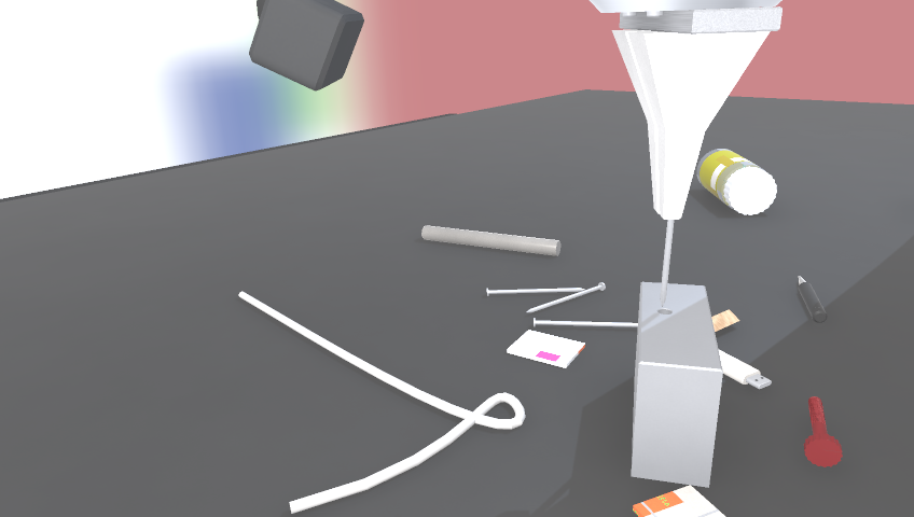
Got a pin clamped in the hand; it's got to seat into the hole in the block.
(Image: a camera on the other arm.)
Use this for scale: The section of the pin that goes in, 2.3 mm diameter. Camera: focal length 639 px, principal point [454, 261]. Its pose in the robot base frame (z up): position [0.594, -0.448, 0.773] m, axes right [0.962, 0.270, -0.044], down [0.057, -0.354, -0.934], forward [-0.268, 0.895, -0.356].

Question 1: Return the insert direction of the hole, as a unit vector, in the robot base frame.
[0.00, 0.00, -1.00]
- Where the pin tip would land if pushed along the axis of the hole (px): [661, 310]

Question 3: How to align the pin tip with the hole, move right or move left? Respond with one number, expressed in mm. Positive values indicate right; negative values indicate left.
1.2

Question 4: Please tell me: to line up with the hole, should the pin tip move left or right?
Right
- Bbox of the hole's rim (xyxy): [657, 308, 671, 314]
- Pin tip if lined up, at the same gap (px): [665, 307]
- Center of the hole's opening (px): [664, 311]
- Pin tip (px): [662, 306]

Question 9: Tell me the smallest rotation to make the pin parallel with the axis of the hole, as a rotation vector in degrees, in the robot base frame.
[-6, -1, 0]
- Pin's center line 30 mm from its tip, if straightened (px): [667, 234]

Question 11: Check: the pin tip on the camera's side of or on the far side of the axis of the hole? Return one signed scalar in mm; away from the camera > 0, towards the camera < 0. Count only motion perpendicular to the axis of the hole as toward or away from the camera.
0.3
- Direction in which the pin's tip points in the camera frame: [0.06, 0.89, 0.44]
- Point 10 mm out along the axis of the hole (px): [666, 287]
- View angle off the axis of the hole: 65.2 deg

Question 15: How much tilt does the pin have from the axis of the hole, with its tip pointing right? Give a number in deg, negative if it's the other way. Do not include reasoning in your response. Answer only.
-1.0
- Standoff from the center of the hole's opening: 1.8 mm
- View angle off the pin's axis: 60.0 deg
